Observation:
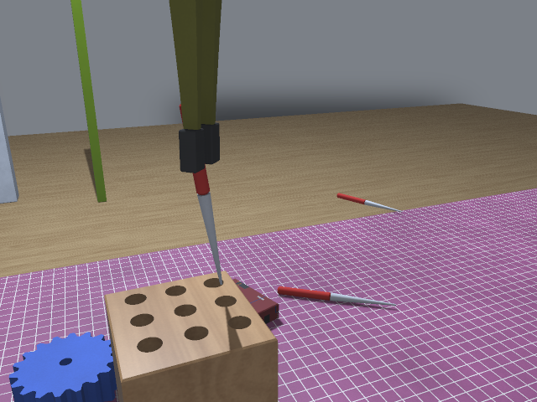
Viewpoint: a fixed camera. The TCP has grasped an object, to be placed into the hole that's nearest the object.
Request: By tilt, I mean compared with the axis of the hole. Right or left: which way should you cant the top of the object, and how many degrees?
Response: Right, 7 degrees
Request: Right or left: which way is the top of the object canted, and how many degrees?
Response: Left, 7 degrees
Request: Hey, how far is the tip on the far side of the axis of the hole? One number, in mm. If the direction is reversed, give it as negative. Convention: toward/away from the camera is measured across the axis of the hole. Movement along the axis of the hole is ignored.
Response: 0.9
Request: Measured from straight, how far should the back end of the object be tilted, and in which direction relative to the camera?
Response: 2°, away from the camera
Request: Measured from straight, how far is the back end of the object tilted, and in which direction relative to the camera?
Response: 2°, toward the camera
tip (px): (221, 284)
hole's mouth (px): (225, 301)
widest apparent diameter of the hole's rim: 22 px
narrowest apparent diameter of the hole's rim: 11 px
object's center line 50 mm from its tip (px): (201, 182)
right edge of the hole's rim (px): (236, 300)
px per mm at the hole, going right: 2.2
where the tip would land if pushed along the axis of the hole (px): (222, 300)
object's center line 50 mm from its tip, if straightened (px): (216, 179)
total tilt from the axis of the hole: 8°
